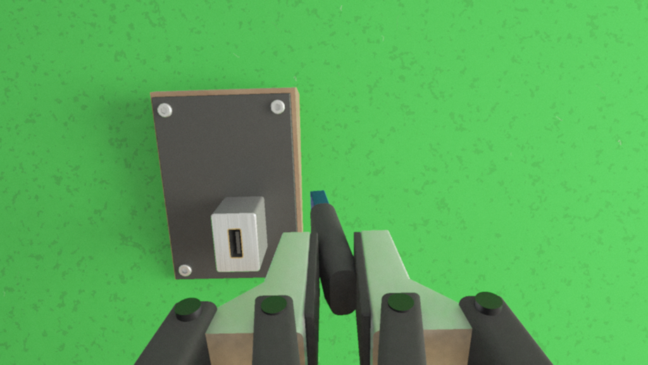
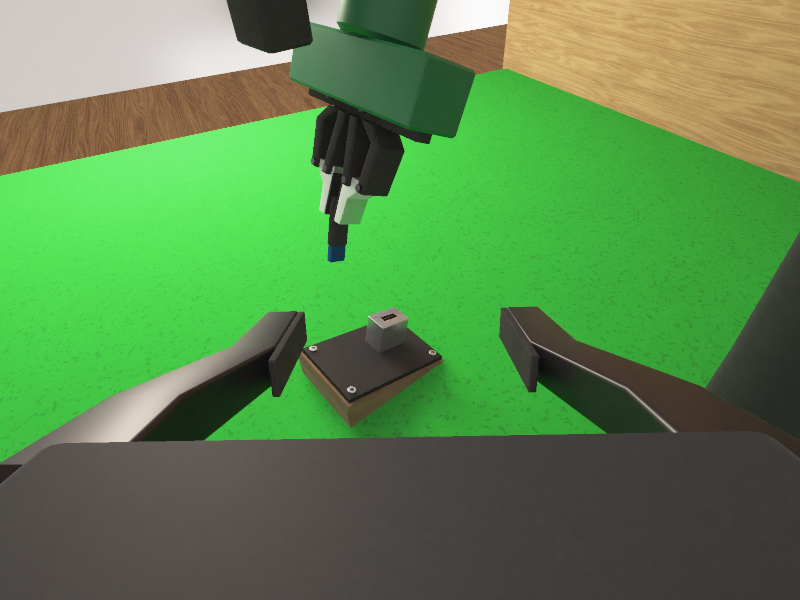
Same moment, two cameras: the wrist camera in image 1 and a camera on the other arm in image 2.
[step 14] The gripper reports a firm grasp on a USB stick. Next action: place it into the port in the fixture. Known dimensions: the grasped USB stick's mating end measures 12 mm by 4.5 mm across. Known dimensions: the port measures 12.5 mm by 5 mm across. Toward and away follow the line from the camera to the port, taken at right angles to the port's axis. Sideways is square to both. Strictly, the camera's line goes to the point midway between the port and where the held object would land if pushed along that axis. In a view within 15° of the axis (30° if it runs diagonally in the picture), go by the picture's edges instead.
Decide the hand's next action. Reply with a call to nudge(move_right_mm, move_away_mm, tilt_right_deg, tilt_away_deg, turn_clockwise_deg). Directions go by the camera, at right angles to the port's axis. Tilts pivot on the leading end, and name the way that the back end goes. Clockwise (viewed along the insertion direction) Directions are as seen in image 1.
nudge(-23.1, 38.1, -10, -2, 0)
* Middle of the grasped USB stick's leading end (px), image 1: (317, 208)
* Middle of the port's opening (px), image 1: (235, 243)
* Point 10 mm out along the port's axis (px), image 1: (230, 253)
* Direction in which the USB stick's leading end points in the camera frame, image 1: [-0.14, -0.35, 0.93]
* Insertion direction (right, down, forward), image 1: [0.01, -0.27, 0.96]
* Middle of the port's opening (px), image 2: (388, 317)
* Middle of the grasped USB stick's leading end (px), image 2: (335, 260)
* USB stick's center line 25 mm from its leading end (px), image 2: (338, 226)
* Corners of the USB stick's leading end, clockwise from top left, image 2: (327, 260), (341, 258), (344, 260), (330, 262)
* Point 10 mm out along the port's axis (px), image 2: (390, 306)
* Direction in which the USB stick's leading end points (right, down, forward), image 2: [-0.13, 0.91, 0.39]
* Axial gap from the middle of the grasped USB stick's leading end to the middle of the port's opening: 36 mm
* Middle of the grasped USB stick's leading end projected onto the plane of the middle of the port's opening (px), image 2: (332, 302)
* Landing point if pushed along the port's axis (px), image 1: (320, 178)
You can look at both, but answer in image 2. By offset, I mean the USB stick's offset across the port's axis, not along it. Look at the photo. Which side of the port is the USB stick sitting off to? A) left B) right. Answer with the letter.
A
